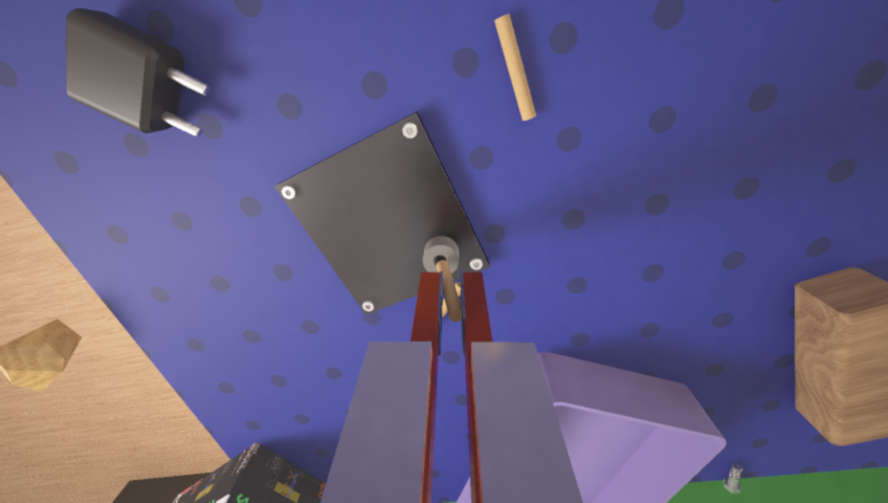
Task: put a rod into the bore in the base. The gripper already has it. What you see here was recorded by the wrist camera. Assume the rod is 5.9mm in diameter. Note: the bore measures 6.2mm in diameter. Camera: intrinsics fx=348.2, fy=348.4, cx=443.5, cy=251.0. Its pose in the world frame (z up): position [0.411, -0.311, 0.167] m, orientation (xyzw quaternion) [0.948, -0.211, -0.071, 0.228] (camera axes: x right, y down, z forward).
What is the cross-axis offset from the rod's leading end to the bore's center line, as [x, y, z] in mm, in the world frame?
[-0.7, 1.0, 0.0]
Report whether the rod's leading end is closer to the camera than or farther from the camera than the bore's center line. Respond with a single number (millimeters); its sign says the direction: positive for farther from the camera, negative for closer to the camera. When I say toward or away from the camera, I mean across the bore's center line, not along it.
+0.6
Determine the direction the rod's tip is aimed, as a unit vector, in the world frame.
[-0.16, 0.07, -0.98]
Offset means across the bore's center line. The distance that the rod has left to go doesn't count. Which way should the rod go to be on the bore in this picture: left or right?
left
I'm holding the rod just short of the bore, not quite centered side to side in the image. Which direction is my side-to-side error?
Rightward.
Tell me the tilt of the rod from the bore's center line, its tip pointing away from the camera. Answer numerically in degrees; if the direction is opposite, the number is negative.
+1
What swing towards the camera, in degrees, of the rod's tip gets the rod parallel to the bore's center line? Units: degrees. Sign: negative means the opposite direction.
+1
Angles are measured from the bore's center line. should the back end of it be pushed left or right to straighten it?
left
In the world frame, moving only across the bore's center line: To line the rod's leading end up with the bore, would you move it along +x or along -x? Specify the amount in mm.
0.7 mm -x
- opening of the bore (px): (440, 261)
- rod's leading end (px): (442, 265)
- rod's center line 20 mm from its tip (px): (448, 288)
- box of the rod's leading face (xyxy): [436, 260, 448, 270]
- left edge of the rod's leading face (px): (436, 265)
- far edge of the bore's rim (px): (440, 266)
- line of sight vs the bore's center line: 29°
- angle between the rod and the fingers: 9°
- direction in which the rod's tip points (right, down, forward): [-0.14, -0.45, 0.88]
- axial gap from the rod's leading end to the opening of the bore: 3.3 mm
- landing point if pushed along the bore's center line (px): (442, 262)
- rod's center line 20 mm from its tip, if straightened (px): (440, 288)
